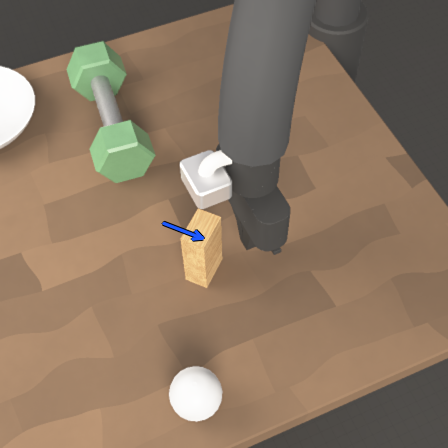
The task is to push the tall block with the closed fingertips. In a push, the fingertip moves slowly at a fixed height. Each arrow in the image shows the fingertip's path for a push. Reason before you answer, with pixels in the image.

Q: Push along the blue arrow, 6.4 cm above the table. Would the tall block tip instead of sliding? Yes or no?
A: Center of mass: (202, 249)
Path: (163, 223) to (202, 238)
The push is 6.4 cm up, and the edge of the base is 1.3 cm past the center of mass.
Tipping takes table friction over about 0.2, and most tables have more.
Answer: Yes
